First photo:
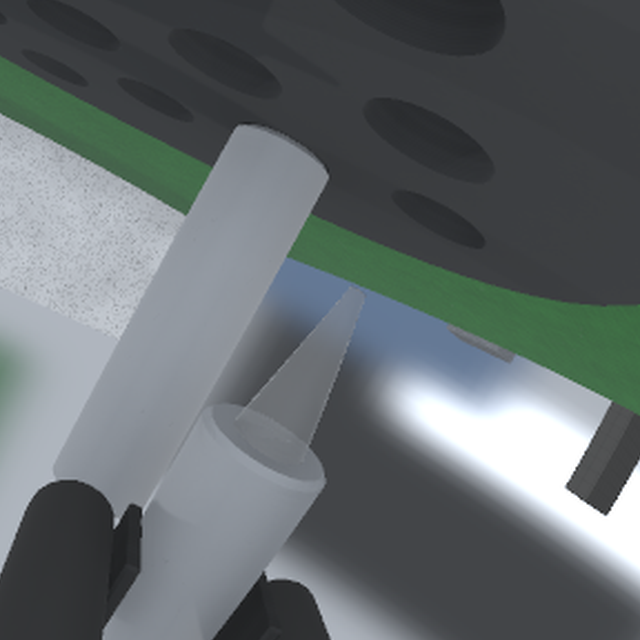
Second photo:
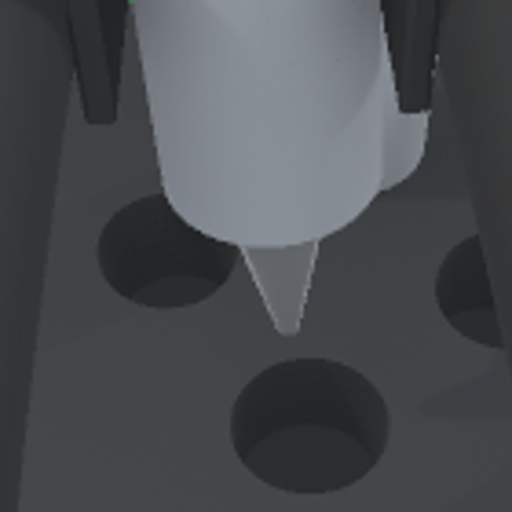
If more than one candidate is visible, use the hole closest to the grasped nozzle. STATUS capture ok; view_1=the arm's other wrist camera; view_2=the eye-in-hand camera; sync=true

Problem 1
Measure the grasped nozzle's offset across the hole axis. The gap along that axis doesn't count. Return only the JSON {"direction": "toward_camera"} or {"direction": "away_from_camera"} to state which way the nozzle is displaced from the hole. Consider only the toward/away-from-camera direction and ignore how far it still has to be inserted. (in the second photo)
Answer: {"direction": "away_from_camera"}

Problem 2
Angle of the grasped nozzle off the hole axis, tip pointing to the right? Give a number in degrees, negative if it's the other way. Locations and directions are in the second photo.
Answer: 3

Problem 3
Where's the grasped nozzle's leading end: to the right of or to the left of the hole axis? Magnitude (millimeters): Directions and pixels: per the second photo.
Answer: left, 2 mm

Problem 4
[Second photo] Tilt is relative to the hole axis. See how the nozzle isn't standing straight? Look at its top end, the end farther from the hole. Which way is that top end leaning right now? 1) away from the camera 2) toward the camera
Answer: 1

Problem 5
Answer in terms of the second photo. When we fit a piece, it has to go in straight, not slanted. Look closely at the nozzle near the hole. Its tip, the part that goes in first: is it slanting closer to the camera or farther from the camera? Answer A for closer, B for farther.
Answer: A
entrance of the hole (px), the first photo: [428, 141]
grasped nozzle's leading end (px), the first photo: [358, 290]
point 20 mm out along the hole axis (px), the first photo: [357, 275]
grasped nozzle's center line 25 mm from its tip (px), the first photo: [264, 446]
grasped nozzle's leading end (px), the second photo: [288, 327]
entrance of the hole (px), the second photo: [309, 424]
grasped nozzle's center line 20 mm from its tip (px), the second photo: [275, 203]
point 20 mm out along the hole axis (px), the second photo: [311, 358]
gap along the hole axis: 21 mm
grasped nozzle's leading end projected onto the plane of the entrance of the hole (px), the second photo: [289, 400]
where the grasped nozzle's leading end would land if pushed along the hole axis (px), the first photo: [430, 154]
